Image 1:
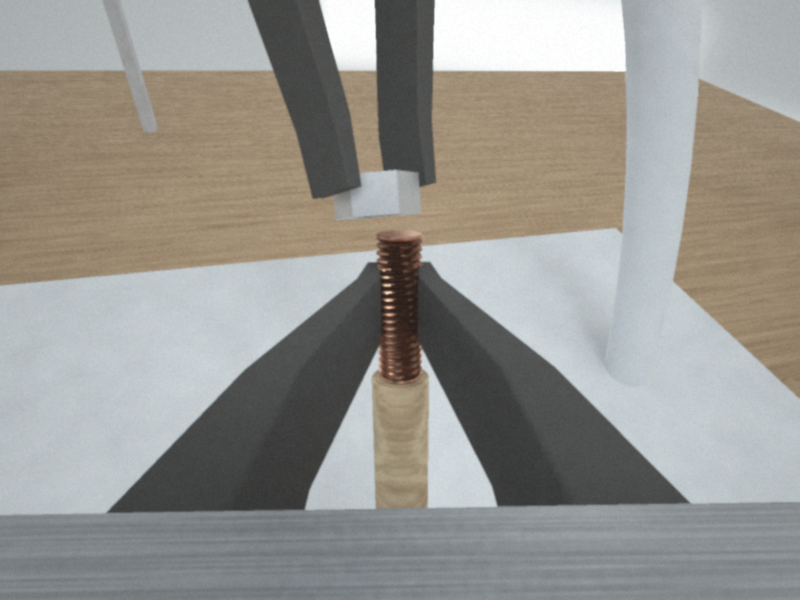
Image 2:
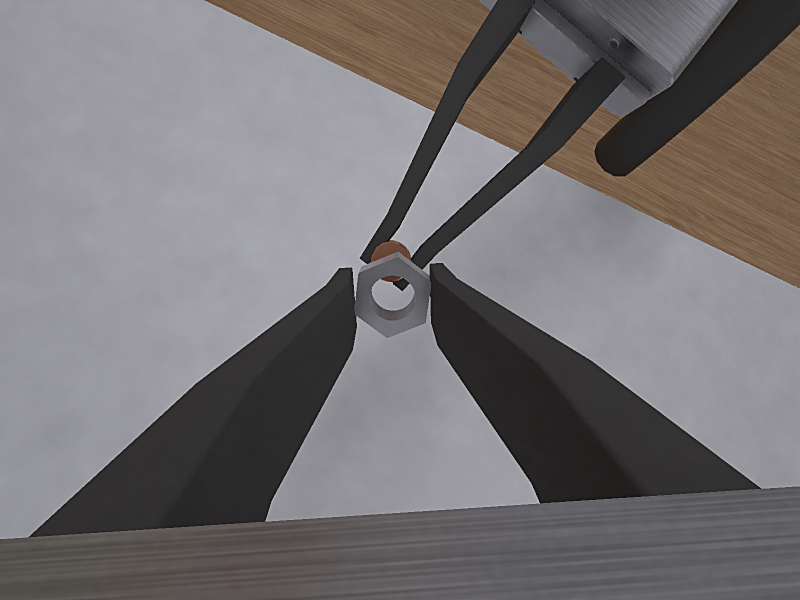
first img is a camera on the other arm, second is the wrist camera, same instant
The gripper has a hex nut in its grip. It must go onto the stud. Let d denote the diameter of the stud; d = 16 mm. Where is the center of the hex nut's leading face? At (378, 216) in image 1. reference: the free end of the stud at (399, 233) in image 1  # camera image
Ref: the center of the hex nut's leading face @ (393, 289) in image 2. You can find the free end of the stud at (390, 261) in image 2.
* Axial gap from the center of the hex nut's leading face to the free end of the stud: 4.6 mm
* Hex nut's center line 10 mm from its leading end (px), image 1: (375, 187)
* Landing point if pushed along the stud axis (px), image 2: (392, 289)
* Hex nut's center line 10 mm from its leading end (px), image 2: (392, 296)
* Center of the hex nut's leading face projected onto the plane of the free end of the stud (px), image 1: (378, 230)

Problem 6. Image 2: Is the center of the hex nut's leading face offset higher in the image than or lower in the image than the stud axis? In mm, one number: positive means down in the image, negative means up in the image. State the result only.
+10.6

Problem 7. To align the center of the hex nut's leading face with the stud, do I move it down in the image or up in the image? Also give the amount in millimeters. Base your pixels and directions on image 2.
Up, 10.6 mm
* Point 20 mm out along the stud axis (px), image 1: (398, 170)
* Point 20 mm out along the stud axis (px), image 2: (391, 262)

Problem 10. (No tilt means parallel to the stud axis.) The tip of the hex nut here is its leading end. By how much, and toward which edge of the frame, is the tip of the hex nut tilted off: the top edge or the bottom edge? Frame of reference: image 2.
8.7° toward the top edge

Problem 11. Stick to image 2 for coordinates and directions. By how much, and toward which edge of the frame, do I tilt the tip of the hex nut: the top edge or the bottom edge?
8.7° toward the bottom edge

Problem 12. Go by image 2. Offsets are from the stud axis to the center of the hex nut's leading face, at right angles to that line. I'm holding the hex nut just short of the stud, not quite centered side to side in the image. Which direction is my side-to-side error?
Rightward.

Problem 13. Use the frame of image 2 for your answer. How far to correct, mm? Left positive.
0.7 mm
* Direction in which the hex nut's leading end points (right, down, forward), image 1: [0.08, 0.98, 0.17]
